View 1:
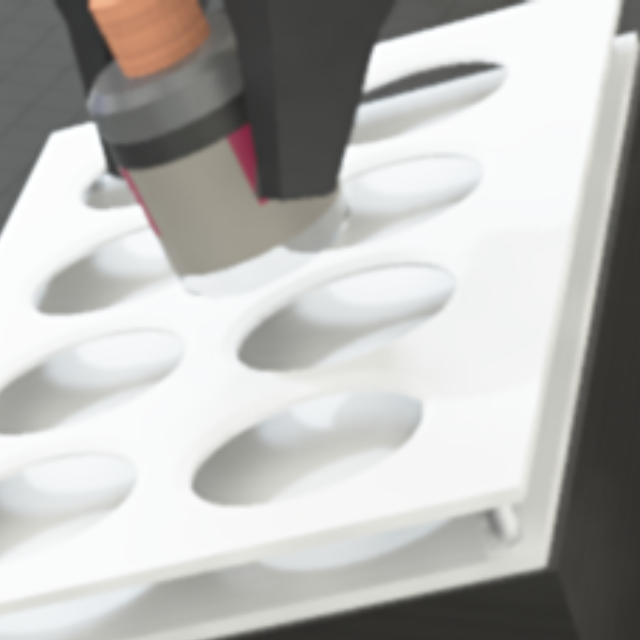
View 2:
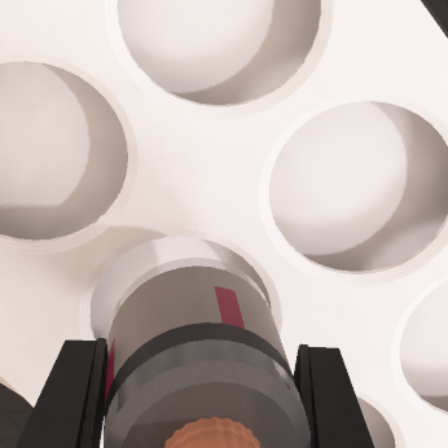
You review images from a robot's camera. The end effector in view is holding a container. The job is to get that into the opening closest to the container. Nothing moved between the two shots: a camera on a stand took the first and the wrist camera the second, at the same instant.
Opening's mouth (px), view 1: (342, 309)
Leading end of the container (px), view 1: (271, 255)
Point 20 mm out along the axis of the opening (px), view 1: (303, 196)
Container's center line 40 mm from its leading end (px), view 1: (158, 32)
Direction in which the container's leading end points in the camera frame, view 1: [0.48, 0.81, 0.35]
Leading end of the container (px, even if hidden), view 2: (190, 328)
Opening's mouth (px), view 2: (180, 321)
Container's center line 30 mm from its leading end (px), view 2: (205, 433)
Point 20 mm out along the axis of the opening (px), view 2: (176, 387)
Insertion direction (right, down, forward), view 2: [-0.05, -0.29, 0.95]
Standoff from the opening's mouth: 14 mm
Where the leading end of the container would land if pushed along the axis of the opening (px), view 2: (192, 287)
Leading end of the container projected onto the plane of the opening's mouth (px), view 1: (298, 331)
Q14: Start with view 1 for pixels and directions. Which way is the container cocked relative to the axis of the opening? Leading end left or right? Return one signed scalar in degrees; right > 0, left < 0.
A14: 7
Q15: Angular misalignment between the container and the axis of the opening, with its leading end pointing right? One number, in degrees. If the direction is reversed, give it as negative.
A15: 7
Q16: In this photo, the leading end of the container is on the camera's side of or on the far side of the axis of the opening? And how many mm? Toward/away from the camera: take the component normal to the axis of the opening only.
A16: Camera's side, 3 mm
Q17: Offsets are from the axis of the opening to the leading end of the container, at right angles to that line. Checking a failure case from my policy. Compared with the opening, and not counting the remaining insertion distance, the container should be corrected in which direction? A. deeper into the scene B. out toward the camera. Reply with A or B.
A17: A
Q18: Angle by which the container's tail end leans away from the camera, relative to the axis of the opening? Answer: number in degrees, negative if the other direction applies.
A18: 2
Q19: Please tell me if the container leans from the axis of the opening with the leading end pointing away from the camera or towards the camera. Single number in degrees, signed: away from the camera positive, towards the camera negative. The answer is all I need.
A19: -2
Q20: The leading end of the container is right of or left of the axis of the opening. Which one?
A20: Left
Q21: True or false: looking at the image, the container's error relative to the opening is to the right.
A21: False
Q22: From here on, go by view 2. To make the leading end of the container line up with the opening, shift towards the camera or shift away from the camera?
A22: Away
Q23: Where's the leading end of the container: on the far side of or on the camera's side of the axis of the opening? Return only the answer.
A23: Camera's side
